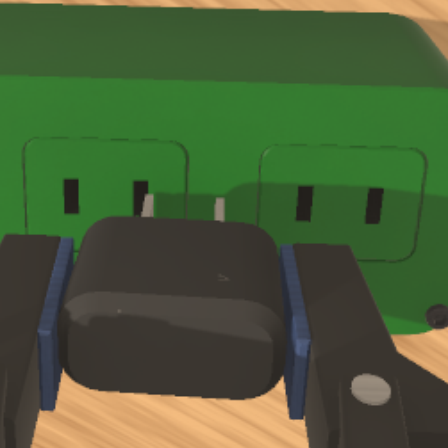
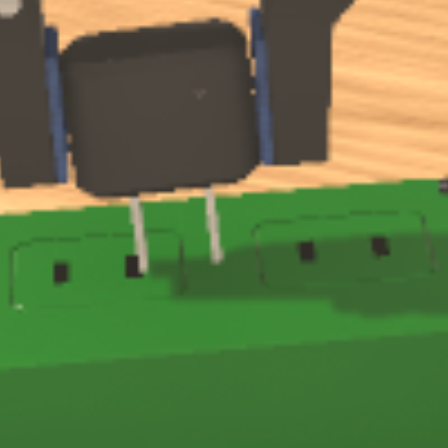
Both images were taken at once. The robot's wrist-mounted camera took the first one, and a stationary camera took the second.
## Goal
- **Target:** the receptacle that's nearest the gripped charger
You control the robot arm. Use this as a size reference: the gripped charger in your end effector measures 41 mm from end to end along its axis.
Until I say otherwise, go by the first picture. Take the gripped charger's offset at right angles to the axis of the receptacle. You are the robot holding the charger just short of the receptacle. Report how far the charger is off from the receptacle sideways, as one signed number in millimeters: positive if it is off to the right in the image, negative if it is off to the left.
+15 mm
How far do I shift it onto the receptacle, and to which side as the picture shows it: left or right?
15 mm to the left
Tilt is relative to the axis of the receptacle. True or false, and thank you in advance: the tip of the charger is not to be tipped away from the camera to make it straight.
True
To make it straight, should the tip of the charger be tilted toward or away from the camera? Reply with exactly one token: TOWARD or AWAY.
TOWARD
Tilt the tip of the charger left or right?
Left
